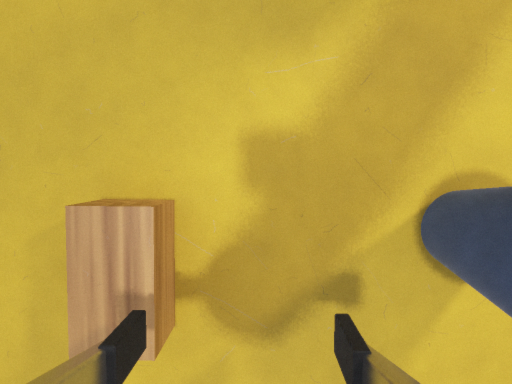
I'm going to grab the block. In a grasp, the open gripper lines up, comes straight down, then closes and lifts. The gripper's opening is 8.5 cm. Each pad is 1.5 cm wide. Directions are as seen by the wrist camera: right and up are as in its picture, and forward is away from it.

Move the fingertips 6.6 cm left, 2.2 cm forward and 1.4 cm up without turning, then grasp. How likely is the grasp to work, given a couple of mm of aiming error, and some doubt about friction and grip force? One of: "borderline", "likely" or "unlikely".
borderline

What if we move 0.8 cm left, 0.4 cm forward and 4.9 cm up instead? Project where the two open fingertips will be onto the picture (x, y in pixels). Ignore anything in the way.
[131, 220] and [314, 222]
